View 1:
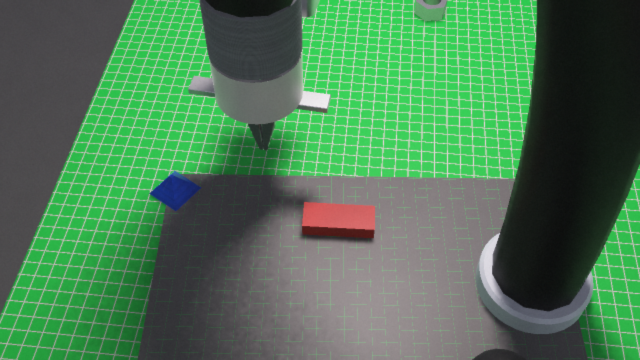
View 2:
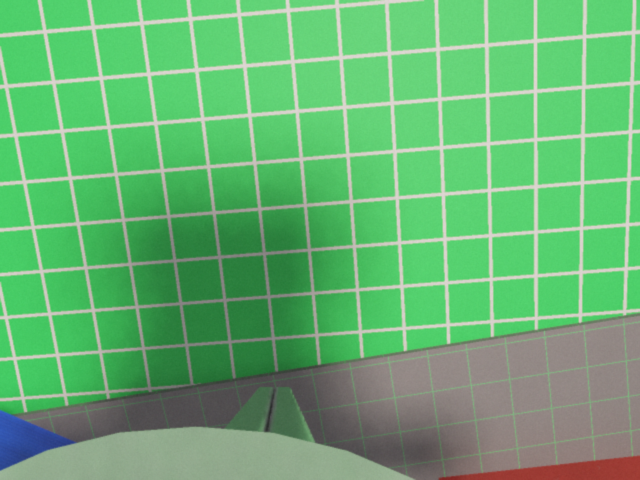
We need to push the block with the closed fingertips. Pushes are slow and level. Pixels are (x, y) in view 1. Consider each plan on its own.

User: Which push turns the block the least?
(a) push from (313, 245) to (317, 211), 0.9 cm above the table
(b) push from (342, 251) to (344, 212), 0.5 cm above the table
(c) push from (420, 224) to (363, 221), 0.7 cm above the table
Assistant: (c)

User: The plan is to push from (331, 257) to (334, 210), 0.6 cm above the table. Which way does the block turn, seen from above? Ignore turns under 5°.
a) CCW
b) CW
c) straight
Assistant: b

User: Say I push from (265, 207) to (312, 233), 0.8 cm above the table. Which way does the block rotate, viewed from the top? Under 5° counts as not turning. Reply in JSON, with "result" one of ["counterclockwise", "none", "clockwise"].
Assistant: {"result": "counterclockwise"}
